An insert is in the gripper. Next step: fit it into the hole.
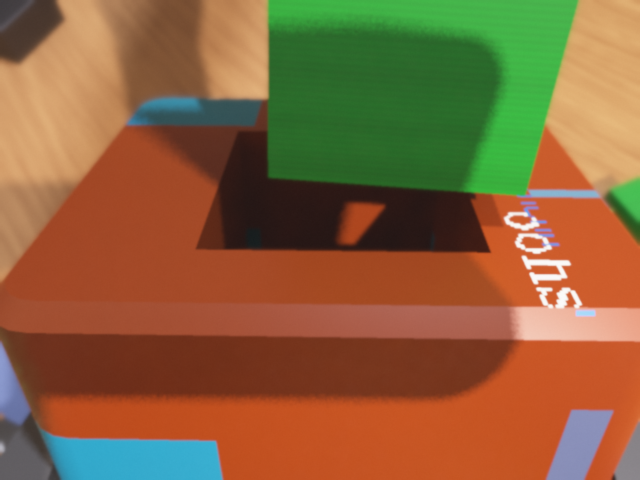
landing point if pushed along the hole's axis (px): (388, 172)
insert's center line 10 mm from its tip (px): (402, 47)

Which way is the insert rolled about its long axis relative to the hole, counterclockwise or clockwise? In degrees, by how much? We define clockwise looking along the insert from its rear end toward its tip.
clockwise, 2°

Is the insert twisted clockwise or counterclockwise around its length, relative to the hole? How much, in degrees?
clockwise, 2°

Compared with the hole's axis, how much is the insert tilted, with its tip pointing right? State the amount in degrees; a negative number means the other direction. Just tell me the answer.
-3

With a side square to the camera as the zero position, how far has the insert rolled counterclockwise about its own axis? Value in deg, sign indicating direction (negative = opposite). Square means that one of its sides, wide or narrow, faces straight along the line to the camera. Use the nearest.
5

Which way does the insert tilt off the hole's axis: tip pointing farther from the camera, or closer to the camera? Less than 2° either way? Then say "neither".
neither

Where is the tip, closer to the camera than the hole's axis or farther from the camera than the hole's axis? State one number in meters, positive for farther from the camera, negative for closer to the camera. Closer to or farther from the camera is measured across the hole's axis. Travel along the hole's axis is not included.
0.0026

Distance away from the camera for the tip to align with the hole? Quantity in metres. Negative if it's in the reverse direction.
-0.0026
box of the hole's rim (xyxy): [195, 130, 491, 252]
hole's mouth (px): (341, 180)
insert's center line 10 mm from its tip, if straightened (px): (397, 47)
